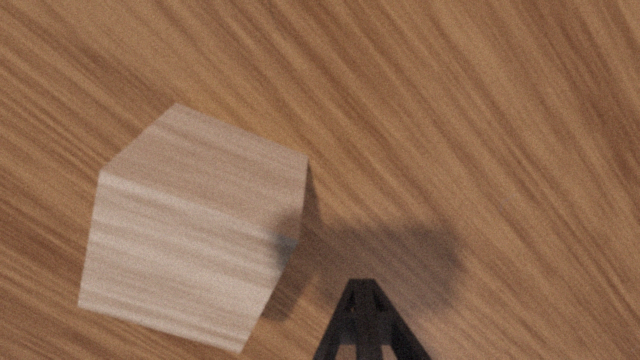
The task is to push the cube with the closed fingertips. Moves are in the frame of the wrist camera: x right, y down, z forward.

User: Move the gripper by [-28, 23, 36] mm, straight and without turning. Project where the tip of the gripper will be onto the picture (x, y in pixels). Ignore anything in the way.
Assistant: [282, 318]

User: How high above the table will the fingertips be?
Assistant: 9 mm

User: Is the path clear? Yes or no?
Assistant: Yes
